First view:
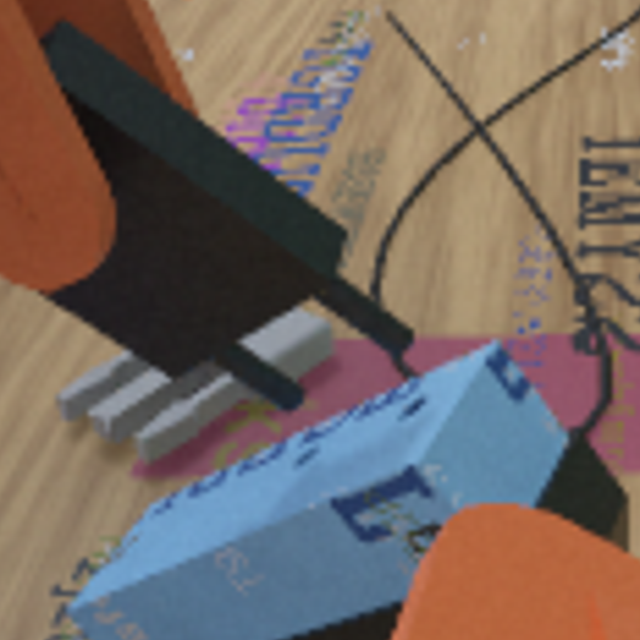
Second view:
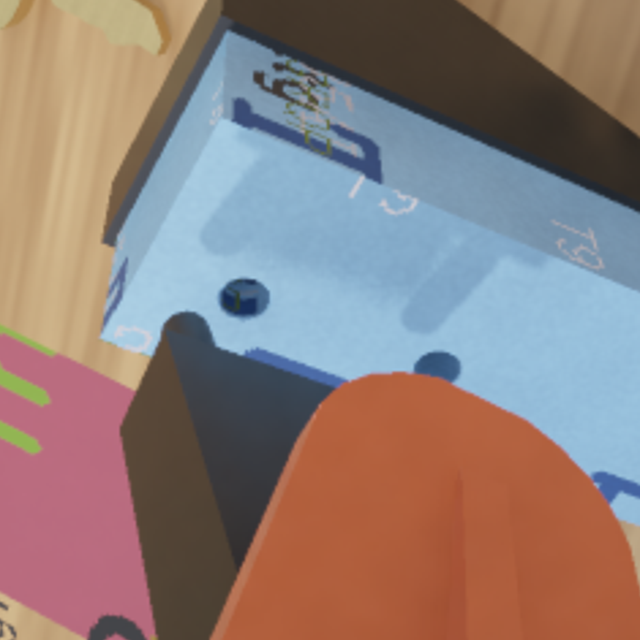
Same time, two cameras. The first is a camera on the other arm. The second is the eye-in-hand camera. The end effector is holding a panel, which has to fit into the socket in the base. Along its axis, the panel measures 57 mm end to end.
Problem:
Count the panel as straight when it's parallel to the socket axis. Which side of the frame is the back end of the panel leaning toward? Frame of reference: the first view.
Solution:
Left

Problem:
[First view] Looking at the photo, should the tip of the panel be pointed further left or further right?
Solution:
It should be pointed further left.

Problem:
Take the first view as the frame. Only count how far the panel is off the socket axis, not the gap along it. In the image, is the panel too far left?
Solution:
No

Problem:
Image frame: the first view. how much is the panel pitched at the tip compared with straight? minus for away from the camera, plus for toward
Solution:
-14.8°

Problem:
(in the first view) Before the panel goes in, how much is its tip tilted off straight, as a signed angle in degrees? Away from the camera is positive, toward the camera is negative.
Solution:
+14.8°

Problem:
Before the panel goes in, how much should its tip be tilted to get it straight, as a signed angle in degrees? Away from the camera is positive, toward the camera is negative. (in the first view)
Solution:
-14.8°

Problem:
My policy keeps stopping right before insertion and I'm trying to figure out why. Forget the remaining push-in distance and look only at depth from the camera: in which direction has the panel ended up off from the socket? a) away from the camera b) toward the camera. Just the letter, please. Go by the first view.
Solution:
b

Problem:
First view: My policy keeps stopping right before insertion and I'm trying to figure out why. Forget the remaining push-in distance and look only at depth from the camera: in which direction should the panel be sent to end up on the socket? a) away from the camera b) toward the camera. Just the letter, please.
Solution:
a

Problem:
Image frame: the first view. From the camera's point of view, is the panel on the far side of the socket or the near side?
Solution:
The near side
